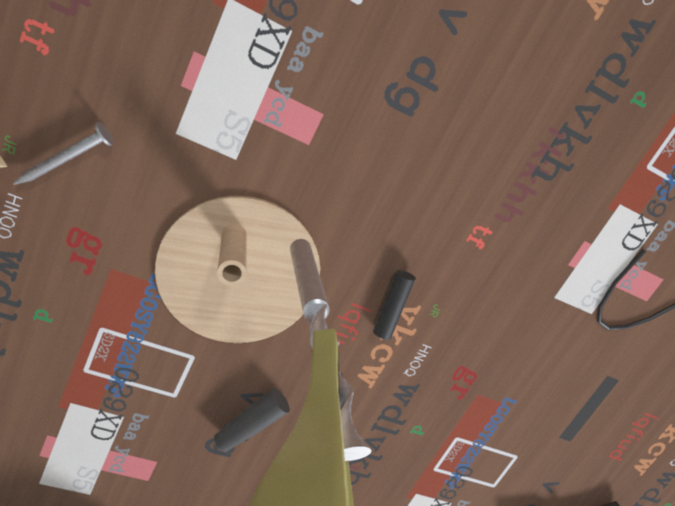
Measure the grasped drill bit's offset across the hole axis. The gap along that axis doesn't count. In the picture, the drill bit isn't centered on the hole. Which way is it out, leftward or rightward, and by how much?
Rightward, 24.2 mm
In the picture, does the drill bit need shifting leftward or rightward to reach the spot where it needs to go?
It needs shifting leftward.
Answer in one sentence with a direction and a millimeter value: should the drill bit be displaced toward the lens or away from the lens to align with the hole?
It should be displaced 20.1 mm away from the lens.
